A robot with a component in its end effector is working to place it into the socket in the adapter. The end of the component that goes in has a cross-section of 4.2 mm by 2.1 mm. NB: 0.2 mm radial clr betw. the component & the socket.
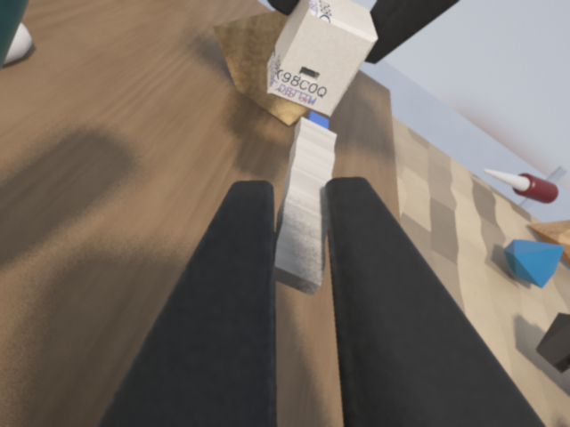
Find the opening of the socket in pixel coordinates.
(308, 75)
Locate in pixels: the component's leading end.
(317, 119)
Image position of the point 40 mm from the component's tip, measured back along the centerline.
(297, 256)
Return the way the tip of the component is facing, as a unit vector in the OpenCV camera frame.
[0.12, -0.63, 0.76]
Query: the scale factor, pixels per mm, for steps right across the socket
4.4
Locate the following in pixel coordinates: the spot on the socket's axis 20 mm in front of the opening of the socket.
(313, 125)
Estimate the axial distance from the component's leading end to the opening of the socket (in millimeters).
17 mm
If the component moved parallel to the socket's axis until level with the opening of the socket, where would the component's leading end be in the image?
(313, 76)
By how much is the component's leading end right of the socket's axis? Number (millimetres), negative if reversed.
1
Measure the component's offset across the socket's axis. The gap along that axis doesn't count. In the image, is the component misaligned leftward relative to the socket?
No
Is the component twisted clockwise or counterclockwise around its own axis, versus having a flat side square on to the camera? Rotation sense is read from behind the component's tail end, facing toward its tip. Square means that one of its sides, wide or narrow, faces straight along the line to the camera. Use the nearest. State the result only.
clockwise
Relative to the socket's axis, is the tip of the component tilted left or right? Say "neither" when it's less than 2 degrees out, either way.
right
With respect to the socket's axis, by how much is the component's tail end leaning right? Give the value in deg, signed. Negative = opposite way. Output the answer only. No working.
-7.2
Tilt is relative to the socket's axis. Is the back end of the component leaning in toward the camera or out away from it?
toward
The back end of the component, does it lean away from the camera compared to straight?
No
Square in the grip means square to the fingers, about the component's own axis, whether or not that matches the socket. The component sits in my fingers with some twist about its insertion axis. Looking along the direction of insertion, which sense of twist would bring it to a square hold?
Counterclockwise
